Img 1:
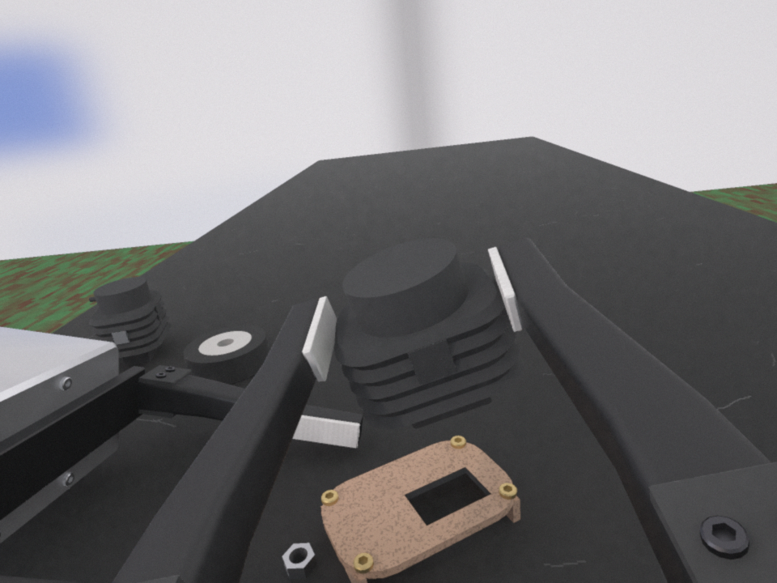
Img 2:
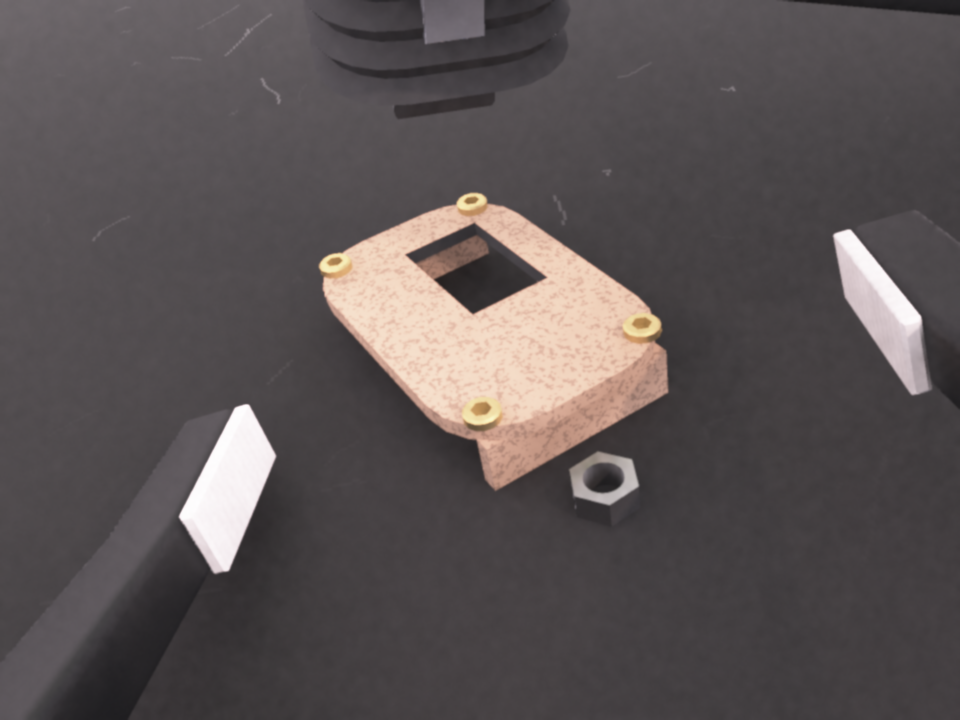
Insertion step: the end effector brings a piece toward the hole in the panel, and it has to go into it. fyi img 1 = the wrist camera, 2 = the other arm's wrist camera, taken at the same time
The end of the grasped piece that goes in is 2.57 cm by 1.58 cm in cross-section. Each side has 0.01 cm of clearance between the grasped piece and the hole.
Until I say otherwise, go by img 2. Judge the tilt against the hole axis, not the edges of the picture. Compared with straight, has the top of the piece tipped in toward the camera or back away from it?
It has tipped 13 degrees in toward the camera.

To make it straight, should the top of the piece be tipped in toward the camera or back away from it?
It should be tipped 13 degrees back away from the camera.

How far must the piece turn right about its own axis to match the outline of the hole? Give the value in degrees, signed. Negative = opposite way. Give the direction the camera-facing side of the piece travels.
20

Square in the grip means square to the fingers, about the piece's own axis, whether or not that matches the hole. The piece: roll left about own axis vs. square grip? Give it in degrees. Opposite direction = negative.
-9

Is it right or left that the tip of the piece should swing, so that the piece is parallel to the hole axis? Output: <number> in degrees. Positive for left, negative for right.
-6

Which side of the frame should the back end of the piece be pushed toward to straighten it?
Left

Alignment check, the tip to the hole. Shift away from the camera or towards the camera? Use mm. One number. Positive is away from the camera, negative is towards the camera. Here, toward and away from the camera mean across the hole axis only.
-3

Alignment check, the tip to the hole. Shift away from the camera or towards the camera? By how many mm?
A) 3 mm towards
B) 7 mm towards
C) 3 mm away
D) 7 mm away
A

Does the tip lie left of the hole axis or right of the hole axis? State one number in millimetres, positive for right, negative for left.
-1
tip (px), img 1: (447, 401)
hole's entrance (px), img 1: (447, 494)
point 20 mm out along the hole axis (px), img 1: (443, 448)
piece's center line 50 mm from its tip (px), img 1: (399, 269)
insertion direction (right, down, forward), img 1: [0.11, 0.93, 0.36]
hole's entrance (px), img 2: (473, 265)
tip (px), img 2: (431, 67)
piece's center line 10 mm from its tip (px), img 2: (427, 12)
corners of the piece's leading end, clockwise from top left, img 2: (375, 32), (461, 20), (491, 105), (397, 119)
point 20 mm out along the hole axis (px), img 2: (455, 171)
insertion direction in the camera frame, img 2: [0.15, 0.76, 0.63]
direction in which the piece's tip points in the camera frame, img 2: [0.01, 0.62, 0.78]
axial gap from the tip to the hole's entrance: 38 mm
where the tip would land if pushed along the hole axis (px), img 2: (468, 257)
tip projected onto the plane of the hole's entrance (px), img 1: (455, 492)

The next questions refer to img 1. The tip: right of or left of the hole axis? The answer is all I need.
right

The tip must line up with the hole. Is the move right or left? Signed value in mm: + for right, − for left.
-3
